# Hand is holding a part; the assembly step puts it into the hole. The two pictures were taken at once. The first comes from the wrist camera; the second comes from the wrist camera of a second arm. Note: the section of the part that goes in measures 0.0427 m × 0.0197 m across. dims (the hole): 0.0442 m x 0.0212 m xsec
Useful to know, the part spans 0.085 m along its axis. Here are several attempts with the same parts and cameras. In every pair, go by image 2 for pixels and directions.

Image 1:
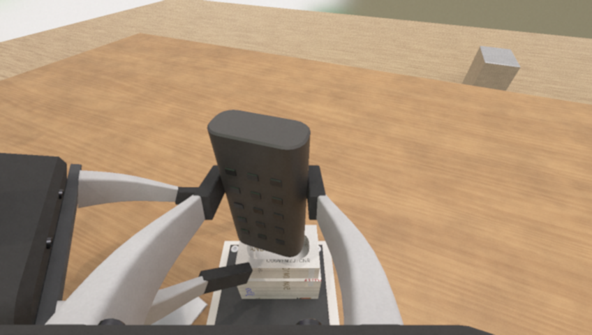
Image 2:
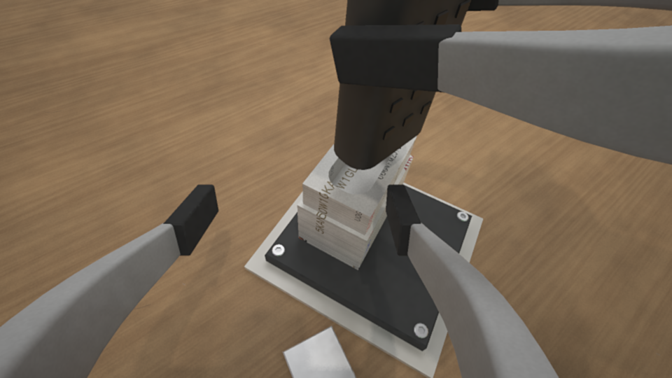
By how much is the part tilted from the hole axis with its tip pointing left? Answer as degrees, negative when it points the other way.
0

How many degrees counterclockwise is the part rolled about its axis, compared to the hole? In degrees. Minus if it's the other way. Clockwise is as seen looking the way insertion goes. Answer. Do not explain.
-18

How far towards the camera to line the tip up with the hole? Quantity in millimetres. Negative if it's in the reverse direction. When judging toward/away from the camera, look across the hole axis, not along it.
-5

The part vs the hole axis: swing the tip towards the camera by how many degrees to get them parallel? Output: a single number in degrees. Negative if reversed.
0
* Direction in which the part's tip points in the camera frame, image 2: [-0.07, 0.59, 0.80]
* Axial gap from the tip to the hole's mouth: 20 mm

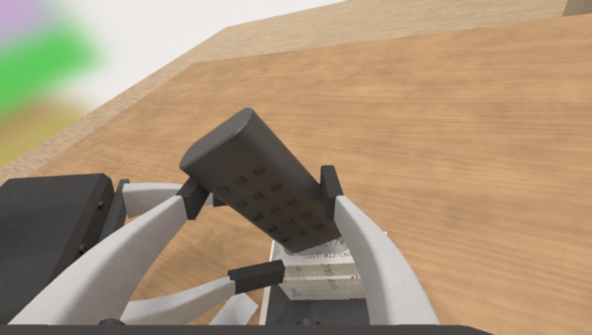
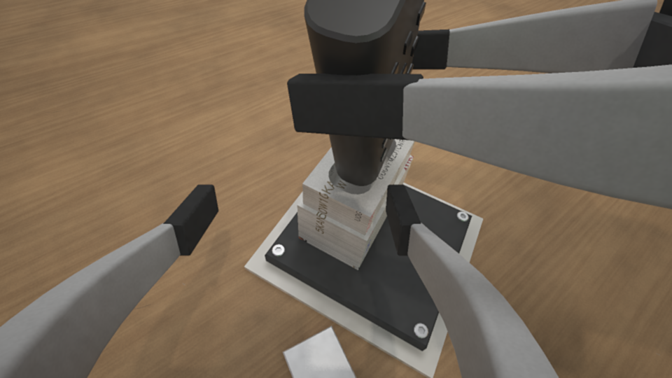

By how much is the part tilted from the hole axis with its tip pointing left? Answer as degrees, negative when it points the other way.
-5

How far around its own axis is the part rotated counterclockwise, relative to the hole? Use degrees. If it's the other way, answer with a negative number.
5

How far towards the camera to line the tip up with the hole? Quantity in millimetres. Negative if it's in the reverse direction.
2

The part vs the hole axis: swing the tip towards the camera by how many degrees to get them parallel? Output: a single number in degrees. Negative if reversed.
18
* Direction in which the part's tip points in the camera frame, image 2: [0.08, 0.33, 0.94]
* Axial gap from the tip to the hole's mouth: 8 mm

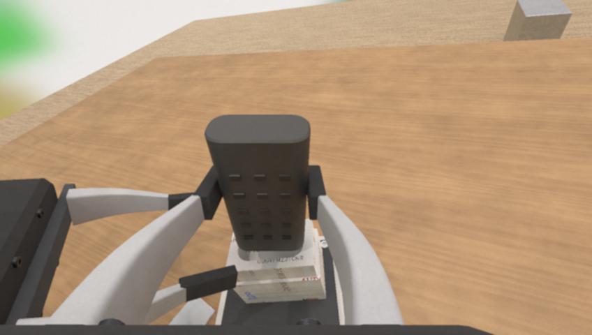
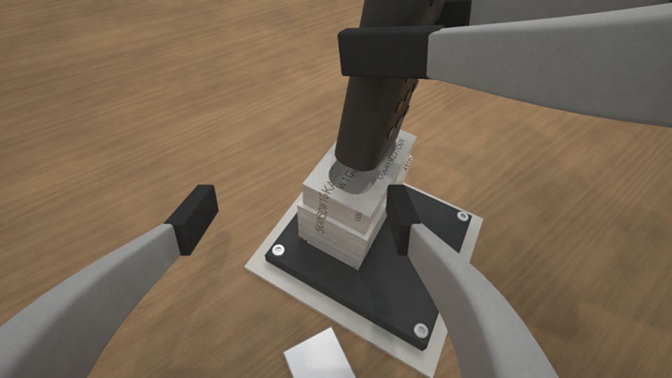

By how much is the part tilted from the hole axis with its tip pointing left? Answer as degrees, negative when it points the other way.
3

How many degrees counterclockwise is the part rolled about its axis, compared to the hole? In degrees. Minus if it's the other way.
1

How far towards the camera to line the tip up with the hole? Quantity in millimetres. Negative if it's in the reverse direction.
2

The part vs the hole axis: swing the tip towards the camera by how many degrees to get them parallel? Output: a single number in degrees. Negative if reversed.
-11
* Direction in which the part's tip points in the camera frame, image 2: [-0.16, 0.71, 0.68]
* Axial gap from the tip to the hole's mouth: 7 mm

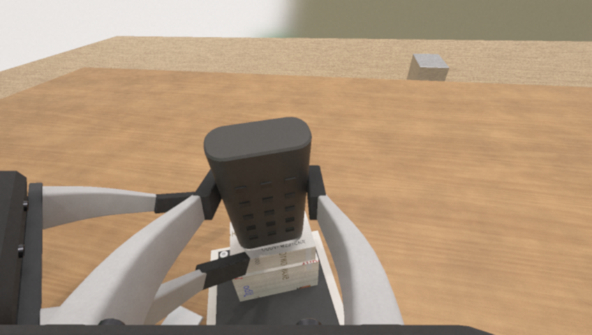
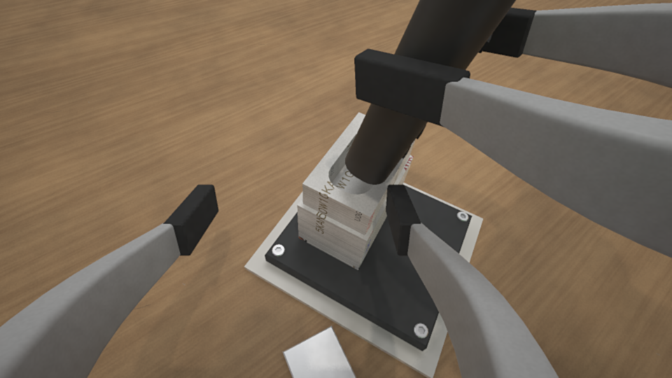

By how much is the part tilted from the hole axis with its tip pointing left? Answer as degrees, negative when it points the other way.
11

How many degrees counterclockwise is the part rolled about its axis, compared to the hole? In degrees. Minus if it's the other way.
2

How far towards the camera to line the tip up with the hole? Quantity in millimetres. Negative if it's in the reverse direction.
-1

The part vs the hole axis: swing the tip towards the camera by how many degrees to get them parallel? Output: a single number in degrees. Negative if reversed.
3
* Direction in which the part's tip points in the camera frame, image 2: [-0.25, 0.50, 0.83]
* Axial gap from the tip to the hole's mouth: 11 mm

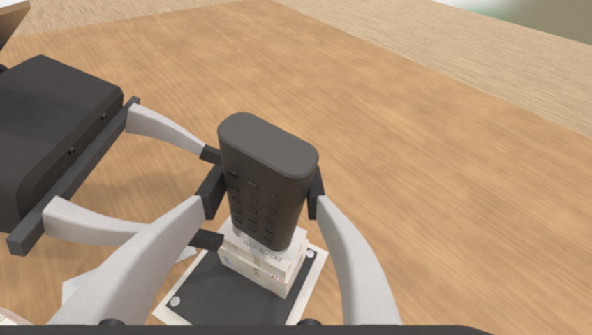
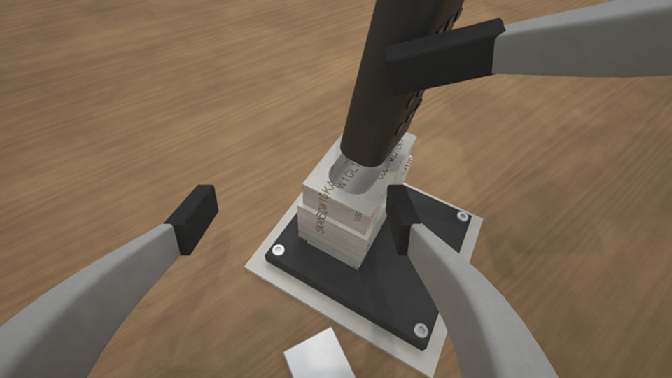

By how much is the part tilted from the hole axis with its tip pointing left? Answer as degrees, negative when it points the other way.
5

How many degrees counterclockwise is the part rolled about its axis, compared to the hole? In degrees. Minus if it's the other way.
-3

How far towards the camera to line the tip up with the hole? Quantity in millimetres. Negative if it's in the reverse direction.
1

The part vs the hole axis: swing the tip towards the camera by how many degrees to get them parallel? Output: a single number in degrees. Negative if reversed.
-5
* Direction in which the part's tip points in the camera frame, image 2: [-0.18, 0.64, 0.75]
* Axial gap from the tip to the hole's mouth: 14 mm

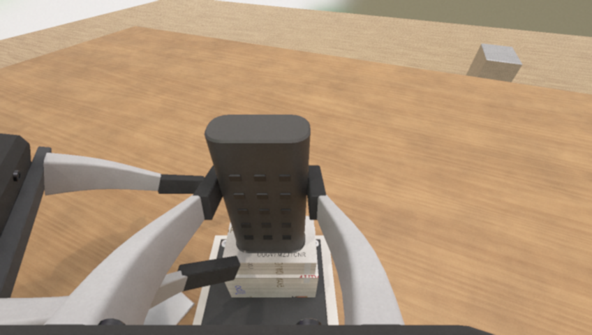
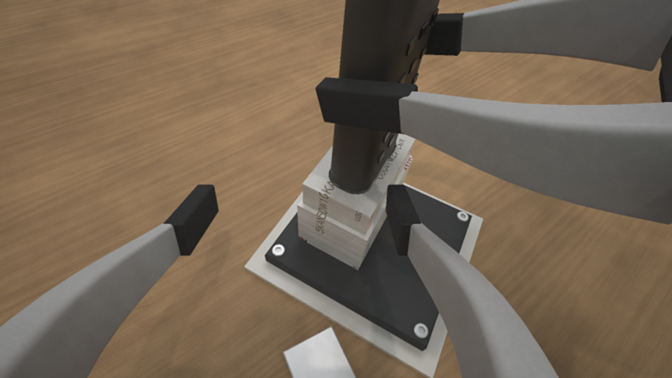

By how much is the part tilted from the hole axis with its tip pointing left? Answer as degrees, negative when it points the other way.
0

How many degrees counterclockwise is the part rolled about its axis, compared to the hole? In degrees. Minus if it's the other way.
0

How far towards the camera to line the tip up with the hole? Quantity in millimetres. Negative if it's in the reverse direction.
0

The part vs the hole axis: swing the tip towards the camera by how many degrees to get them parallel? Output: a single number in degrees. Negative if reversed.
0
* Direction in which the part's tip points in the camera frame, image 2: [-0.07, 0.59, 0.80]
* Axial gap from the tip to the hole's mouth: 0 mm
